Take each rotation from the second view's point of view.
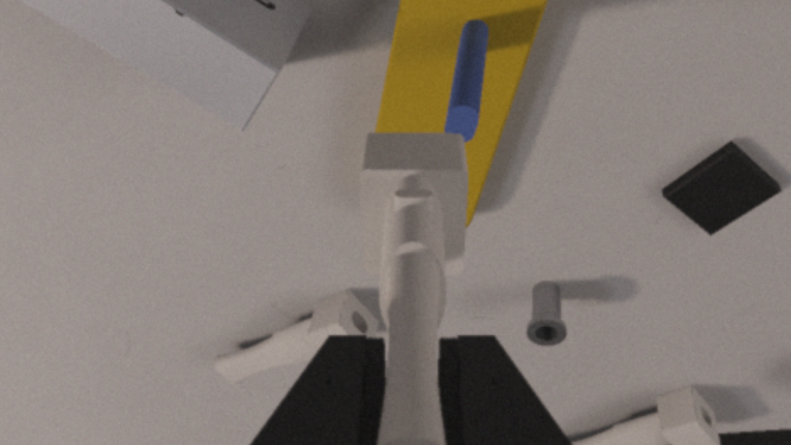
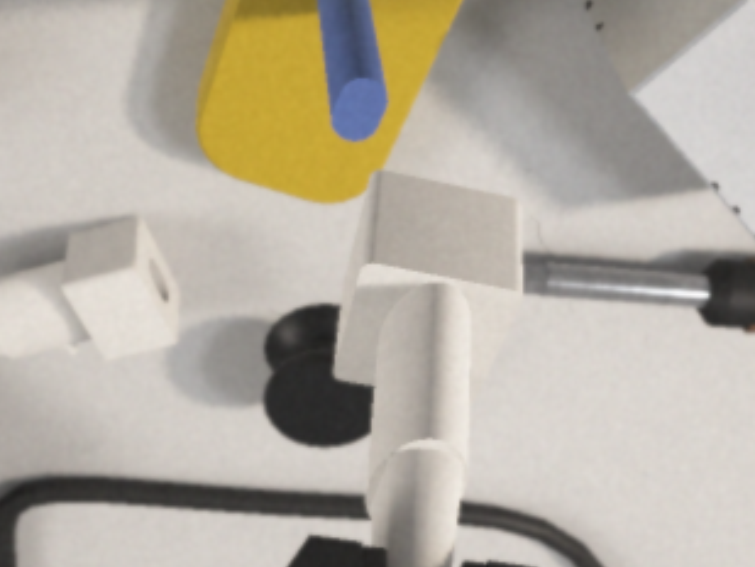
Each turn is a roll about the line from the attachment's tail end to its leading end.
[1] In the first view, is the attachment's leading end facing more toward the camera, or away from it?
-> Away
